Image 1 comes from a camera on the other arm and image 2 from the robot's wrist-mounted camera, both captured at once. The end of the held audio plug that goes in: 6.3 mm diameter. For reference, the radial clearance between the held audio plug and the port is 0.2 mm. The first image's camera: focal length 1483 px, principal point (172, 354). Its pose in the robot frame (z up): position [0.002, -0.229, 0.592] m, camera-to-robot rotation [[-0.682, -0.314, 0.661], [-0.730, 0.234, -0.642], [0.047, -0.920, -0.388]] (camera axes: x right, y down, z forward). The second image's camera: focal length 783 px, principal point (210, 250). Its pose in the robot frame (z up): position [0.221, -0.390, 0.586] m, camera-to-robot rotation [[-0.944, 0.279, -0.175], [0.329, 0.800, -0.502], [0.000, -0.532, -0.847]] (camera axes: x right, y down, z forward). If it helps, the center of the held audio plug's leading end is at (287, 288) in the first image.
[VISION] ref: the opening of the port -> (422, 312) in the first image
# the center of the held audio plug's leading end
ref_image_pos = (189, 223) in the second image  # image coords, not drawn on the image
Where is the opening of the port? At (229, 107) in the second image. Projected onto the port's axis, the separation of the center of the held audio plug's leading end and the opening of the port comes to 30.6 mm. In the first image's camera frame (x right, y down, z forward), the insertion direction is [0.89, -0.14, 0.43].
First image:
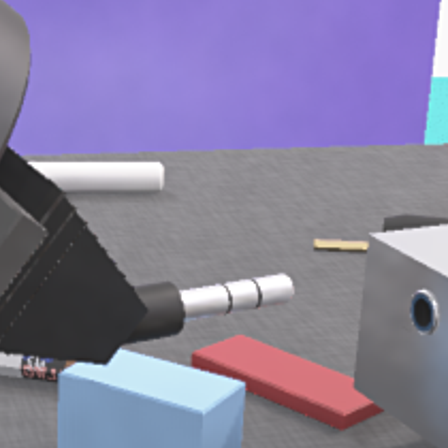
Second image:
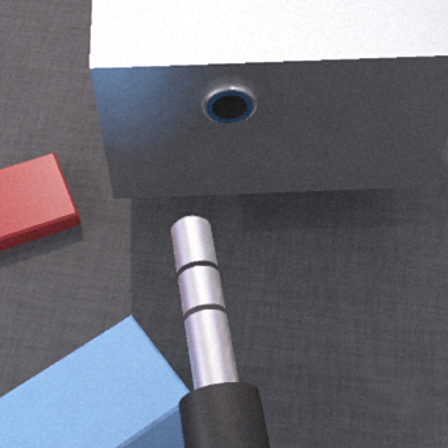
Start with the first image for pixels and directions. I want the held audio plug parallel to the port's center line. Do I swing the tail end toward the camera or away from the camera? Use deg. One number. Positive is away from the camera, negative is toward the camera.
6
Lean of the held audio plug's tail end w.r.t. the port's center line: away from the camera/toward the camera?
toward
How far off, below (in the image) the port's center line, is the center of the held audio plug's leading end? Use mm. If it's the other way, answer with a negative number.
-9.5
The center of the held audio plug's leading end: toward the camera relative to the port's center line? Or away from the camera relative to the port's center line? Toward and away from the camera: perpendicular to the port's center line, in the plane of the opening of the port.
away
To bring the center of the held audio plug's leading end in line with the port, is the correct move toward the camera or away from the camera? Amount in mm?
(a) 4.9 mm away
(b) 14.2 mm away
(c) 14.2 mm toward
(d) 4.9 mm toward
d
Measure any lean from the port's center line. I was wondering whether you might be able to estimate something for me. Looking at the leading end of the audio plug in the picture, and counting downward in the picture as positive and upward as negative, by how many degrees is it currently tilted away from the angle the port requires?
-2°
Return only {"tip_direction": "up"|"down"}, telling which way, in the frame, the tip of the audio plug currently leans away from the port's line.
{"tip_direction": "up"}
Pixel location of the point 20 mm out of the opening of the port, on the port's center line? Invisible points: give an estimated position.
(346, 324)
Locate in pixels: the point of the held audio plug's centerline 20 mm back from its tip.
(210, 301)
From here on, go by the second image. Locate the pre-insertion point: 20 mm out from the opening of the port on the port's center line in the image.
(236, 193)
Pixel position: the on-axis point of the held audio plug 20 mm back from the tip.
(208, 335)
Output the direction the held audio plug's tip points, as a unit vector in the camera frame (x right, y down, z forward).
[-0.15, -0.83, 0.53]
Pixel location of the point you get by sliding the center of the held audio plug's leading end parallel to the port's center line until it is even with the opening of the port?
(184, 83)
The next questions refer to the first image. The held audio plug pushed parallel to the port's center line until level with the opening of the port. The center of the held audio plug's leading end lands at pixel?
(404, 272)
